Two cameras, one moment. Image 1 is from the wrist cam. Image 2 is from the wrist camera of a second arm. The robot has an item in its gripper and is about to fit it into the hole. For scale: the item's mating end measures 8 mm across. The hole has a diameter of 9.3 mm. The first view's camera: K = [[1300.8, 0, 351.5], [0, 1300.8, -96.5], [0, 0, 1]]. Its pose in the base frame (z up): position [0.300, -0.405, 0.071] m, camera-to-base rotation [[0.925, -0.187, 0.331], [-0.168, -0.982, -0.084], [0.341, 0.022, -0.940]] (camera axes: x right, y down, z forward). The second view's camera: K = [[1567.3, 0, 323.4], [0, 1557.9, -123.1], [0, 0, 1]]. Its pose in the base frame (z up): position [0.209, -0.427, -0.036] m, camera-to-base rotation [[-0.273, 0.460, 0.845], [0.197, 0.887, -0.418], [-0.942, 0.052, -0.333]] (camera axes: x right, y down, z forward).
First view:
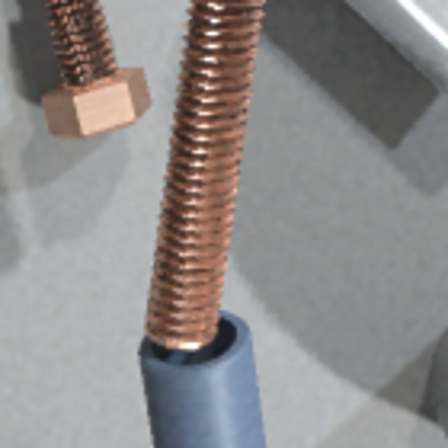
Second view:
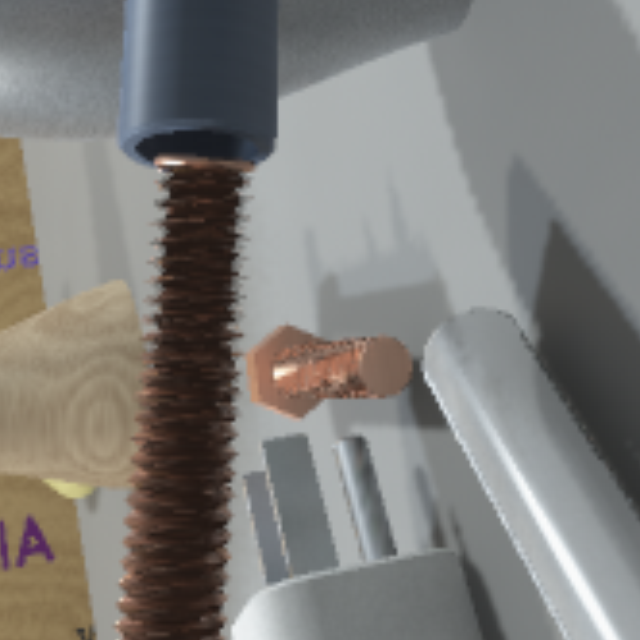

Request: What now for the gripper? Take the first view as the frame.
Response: Swing the item's rear end 15° left and 4° towards the camera, pivoting on its tip. Shift the item 1 mm right. Then guide it straight in.
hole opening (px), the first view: x=194, y=339
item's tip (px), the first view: x=179, y=332
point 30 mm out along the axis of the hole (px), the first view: x=156, y=82
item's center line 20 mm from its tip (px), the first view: x=204, y=155
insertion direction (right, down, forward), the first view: [0.10, 0.96, 0.27]
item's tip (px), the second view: x=206, y=159
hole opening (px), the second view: x=196, y=150
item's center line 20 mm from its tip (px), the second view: x=185, y=437
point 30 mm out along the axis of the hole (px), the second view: x=179, y=577
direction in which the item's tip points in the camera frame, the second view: [0.06, -0.97, 0.23]
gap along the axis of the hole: 1 mm
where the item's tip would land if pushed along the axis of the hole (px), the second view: x=206, y=145
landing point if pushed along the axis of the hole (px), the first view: x=181, y=340

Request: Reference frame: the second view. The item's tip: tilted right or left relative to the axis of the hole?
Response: right

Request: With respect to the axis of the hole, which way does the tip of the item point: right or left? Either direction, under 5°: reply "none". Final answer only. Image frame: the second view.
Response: none
